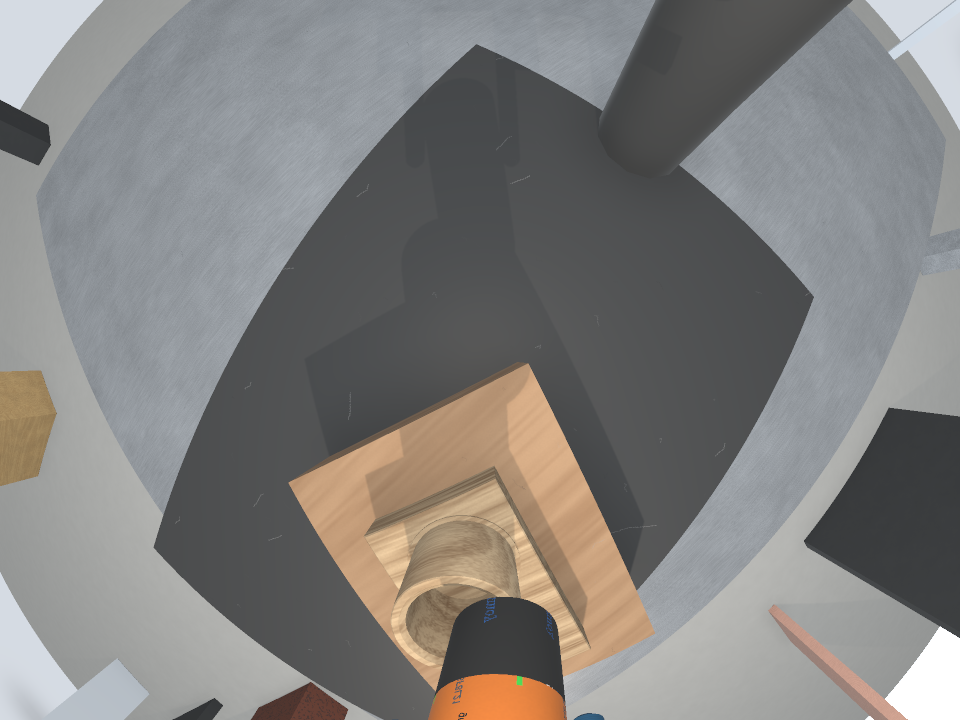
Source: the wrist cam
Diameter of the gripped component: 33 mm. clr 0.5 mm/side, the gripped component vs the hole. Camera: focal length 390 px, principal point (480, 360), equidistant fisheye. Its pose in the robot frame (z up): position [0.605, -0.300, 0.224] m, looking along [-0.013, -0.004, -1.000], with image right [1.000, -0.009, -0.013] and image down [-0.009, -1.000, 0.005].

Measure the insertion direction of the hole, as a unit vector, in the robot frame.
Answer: [0.00, 0.00, -1.00]
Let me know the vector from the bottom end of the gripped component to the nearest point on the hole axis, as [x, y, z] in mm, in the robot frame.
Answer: [-15.3, -0.6, 0.0]
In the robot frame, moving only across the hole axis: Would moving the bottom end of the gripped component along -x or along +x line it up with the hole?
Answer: -x
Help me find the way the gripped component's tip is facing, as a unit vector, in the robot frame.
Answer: [0.09, 0.03, -1.00]
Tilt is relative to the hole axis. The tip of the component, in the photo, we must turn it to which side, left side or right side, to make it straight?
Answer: left
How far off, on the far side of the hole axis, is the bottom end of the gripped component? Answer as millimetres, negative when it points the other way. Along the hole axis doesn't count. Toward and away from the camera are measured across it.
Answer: -0.9
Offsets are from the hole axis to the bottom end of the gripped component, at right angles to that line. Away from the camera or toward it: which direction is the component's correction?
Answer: Away from the camera.
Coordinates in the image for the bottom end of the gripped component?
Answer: (505, 634)
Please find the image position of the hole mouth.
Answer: (456, 629)
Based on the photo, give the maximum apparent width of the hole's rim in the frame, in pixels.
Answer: 106
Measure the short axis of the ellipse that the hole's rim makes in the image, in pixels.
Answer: 75
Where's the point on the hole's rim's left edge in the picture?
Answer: (404, 626)
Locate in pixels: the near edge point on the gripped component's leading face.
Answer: (507, 596)
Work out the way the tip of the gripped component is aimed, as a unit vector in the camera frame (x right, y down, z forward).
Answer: [0.10, -0.04, 0.99]
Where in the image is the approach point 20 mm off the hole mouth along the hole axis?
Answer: (452, 671)
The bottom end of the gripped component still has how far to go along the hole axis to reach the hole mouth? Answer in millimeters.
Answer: 3.4 mm
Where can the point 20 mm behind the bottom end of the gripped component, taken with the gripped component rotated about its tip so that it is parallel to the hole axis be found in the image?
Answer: (508, 678)
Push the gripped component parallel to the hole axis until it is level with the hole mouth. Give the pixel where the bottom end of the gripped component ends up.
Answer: (504, 628)
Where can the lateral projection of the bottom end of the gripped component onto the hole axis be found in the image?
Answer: (456, 636)
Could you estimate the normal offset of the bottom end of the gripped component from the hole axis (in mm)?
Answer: 15.3
